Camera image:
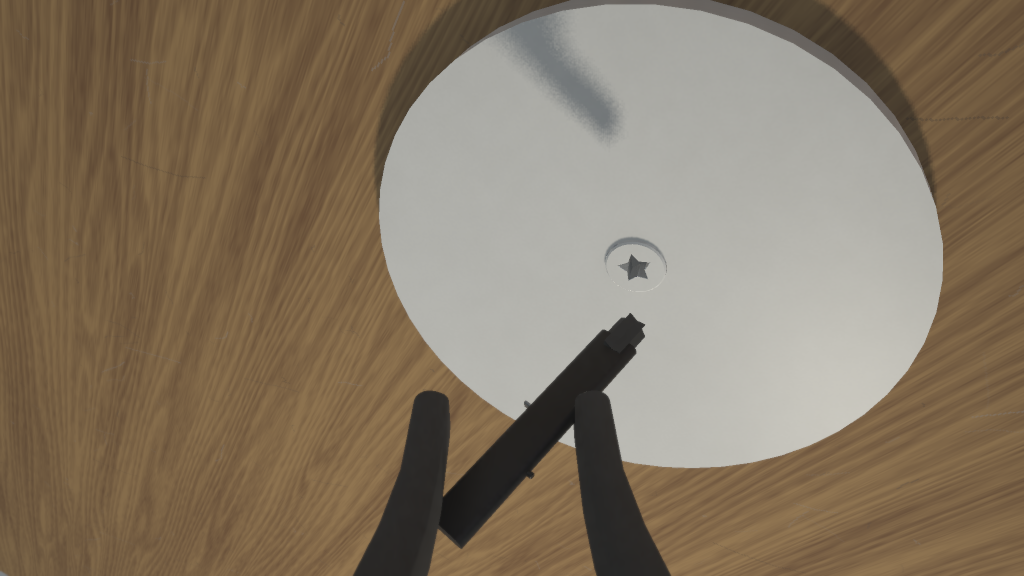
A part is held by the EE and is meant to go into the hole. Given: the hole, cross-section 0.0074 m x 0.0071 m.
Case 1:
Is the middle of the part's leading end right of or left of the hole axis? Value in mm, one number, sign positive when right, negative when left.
+3.3
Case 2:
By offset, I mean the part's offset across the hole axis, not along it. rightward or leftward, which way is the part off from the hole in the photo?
rightward
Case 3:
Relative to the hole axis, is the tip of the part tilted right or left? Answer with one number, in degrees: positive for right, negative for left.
+22
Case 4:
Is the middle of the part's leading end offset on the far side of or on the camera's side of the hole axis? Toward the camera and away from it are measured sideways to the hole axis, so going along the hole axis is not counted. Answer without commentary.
Camera's side
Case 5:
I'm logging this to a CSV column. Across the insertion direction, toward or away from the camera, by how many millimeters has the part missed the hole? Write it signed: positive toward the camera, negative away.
6.4
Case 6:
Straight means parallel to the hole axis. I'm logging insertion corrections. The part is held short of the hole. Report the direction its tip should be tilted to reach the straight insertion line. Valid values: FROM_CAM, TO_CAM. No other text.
FROM_CAM
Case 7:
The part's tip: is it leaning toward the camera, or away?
toward
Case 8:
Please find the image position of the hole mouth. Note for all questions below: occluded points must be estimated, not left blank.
(634, 268)
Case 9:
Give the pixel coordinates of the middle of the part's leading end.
(634, 324)
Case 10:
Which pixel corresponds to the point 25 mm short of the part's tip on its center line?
(552, 413)
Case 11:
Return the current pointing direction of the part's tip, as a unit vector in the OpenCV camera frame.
[0.66, -0.60, 0.44]
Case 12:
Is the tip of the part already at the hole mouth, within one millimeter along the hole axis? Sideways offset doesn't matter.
No
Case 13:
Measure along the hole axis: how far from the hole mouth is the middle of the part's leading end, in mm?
25.9 mm
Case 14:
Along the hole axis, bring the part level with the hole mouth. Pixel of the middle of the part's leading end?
(655, 250)
